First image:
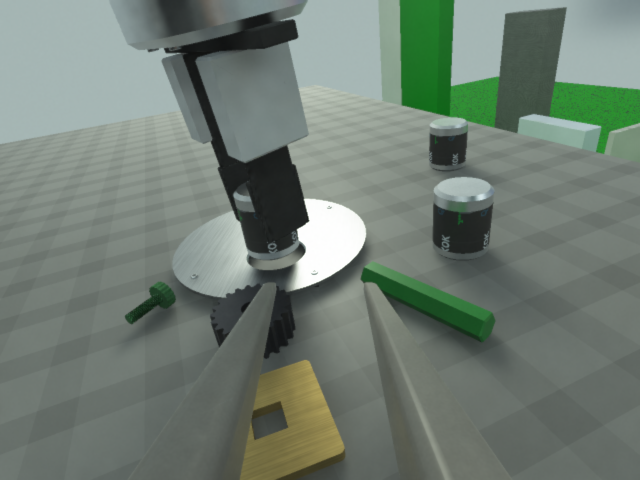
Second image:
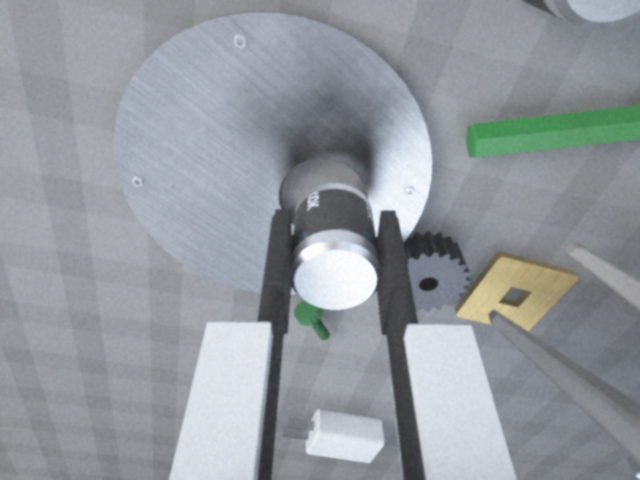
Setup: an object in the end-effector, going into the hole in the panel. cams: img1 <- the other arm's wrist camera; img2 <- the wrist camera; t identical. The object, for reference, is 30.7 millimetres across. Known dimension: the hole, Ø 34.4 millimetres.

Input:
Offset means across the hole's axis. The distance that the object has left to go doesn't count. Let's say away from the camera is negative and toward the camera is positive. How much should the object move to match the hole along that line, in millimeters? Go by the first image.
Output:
-5.0 mm
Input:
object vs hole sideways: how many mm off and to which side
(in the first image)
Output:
0.9 mm, left
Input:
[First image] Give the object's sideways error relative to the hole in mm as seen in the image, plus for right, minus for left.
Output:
-0.9 mm
